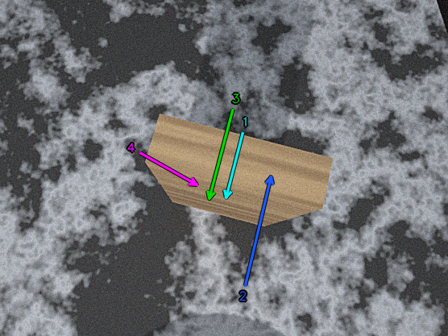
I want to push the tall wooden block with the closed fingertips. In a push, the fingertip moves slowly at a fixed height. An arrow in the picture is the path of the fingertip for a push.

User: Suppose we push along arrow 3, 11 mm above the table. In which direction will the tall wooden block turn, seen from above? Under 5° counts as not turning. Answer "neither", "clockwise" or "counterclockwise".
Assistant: counterclockwise

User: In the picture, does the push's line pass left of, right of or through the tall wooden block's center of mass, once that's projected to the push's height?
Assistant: Left of it

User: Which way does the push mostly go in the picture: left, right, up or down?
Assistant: down

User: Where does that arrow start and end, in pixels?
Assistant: From [232, 109] to [209, 198]
